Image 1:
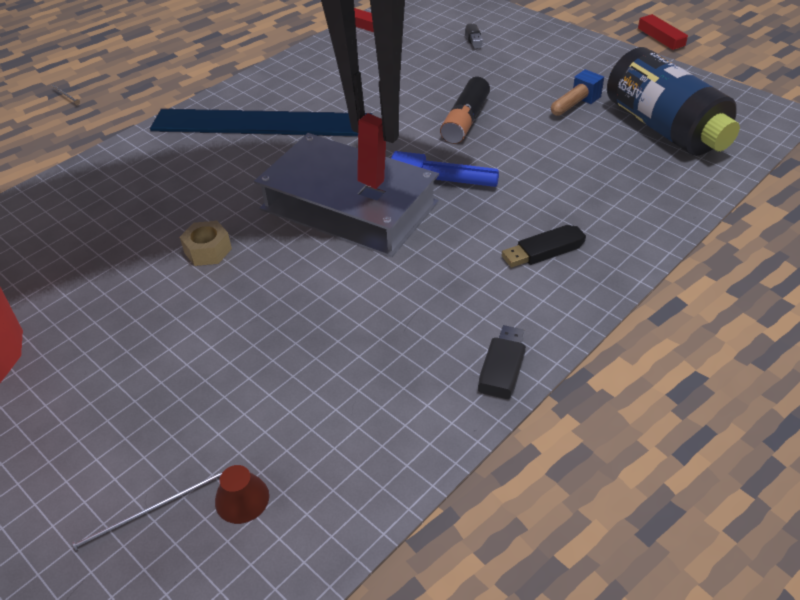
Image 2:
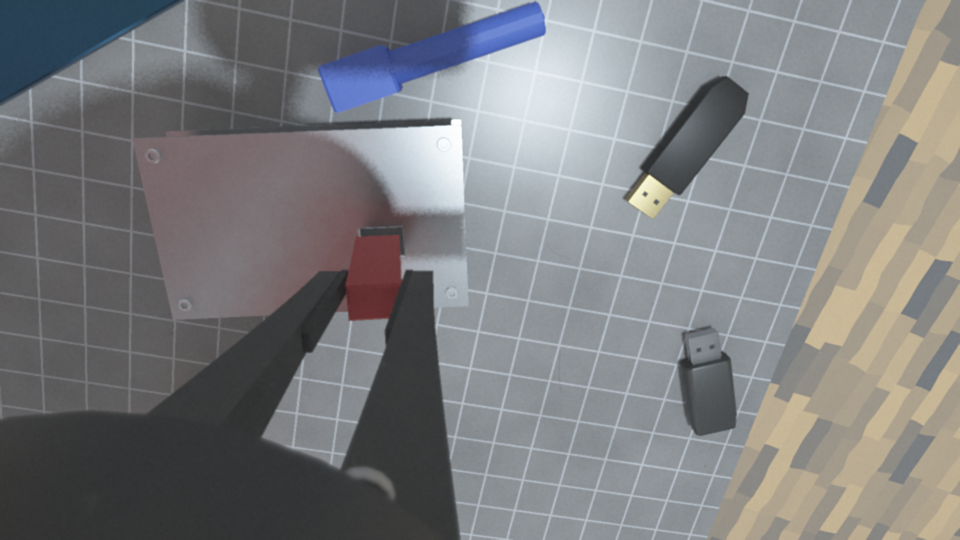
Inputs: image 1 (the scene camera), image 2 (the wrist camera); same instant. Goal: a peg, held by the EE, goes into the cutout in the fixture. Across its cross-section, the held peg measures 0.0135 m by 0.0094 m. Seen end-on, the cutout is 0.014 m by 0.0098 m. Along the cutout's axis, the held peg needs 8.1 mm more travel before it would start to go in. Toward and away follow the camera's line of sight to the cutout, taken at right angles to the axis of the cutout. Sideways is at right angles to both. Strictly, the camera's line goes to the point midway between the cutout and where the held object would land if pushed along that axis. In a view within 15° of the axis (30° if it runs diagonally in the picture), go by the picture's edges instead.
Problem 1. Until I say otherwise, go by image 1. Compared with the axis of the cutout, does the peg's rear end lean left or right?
right
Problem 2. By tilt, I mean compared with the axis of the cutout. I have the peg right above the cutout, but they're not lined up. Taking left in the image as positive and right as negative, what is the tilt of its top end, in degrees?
-5°
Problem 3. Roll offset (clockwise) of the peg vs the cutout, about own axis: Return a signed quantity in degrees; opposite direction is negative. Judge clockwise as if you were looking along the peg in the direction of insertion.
2
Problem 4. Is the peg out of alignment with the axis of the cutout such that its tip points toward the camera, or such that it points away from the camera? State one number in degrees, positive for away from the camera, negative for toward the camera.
3
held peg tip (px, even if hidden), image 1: x=370, y=182
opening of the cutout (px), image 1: x=371, y=192
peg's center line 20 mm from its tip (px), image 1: x=371, y=156
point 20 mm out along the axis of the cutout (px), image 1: x=369, y=166
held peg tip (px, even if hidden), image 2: x=378, y=249
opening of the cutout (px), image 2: x=382, y=242
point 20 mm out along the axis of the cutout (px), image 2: x=373, y=261
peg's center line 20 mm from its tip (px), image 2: x=377, y=269
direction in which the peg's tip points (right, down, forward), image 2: [-0.14, -0.32, 0.94]
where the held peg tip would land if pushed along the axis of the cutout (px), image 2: x=381, y=242
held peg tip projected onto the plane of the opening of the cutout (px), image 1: x=371, y=192
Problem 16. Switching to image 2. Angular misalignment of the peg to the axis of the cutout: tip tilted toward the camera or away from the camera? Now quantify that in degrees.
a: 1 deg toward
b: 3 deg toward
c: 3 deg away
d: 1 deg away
c
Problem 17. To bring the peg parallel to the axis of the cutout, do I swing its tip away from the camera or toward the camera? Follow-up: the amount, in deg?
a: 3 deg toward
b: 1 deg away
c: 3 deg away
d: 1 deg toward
a
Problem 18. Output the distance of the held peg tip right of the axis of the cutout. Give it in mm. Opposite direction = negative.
-0.1
